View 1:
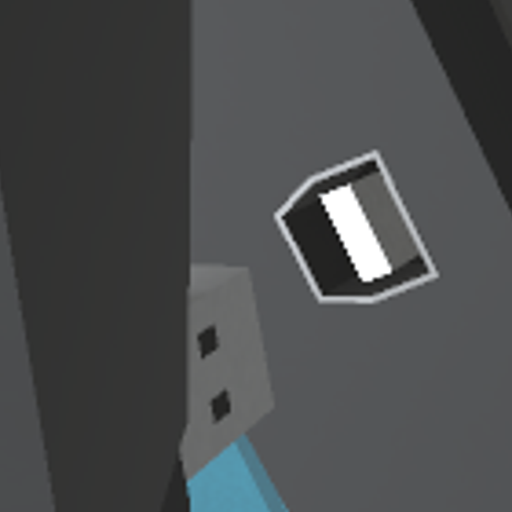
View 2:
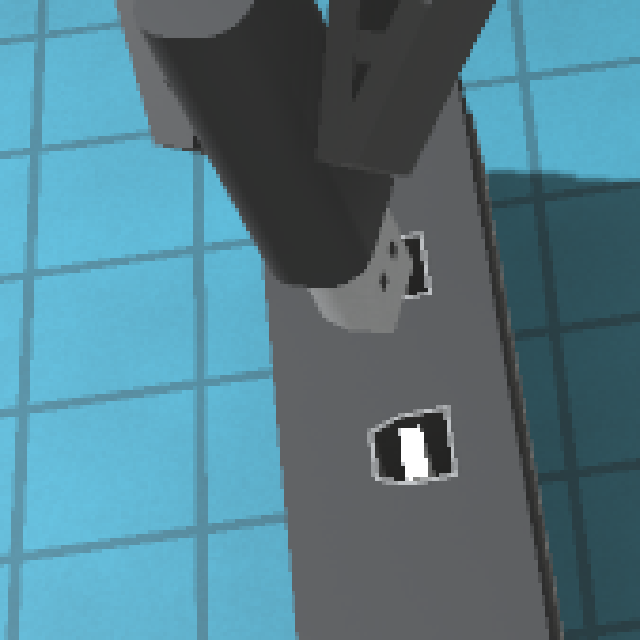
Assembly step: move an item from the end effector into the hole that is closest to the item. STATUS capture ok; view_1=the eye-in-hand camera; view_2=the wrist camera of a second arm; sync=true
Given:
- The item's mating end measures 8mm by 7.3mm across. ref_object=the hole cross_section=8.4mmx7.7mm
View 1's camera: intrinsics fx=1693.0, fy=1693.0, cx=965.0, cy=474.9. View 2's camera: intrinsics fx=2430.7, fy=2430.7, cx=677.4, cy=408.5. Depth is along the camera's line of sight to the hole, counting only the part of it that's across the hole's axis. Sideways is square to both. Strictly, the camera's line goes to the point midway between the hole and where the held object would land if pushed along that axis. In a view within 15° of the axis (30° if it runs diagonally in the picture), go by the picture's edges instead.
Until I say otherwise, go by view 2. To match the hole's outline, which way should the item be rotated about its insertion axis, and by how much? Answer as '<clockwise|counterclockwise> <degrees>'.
counterclockwise 21.2
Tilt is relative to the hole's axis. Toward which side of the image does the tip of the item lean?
Right
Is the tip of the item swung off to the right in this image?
Yes.
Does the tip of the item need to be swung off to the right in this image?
No.
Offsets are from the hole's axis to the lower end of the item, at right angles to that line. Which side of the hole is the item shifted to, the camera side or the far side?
The camera side, 0.8 mm.
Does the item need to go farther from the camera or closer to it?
Farther from the camera, by 0.8 mm.
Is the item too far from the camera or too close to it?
Too close to the camera, by 0.8 mm.
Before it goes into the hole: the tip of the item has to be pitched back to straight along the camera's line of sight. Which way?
Toward the lens
